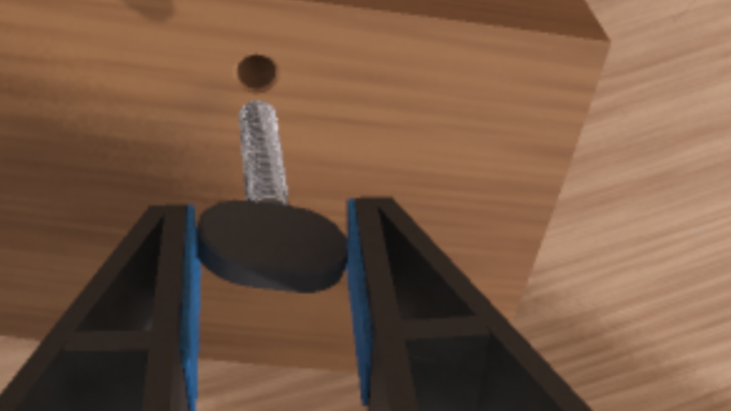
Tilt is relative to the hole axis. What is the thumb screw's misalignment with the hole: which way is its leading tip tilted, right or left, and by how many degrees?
Left, 3 degrees

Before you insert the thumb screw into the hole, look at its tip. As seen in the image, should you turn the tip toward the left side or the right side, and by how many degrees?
The right side, 3 degrees
